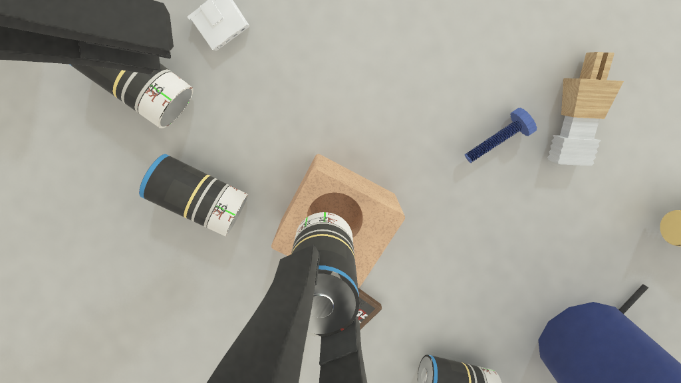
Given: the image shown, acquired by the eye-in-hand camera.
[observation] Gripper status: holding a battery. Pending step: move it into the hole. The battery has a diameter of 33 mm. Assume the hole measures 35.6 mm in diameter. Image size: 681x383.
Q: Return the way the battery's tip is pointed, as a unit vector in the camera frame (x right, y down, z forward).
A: [-0.02, -0.32, 0.95]
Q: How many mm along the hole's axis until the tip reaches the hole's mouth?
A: 20.3 mm
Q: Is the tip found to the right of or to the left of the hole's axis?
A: Left
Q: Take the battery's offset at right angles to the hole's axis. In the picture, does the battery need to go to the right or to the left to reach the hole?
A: It needs to go to the right.
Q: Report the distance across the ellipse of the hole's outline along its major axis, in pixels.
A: 56 px
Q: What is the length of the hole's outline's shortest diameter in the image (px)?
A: 51 px
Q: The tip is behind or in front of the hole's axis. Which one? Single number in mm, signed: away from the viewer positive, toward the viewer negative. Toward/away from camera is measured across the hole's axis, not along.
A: +3.6
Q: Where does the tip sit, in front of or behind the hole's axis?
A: Behind
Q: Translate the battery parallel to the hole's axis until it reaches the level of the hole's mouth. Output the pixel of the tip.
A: [325, 223]
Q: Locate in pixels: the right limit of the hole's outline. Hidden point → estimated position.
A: [362, 220]
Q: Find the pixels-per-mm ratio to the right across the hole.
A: 1.6
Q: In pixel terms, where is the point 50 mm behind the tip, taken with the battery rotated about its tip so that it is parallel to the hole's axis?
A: [319, 289]
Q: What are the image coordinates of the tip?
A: [324, 238]
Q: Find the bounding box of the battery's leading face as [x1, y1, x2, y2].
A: [295, 212, 352, 263]
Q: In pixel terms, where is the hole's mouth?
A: [334, 219]
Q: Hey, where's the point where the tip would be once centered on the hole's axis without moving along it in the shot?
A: [334, 233]
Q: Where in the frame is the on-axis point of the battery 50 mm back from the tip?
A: [320, 289]
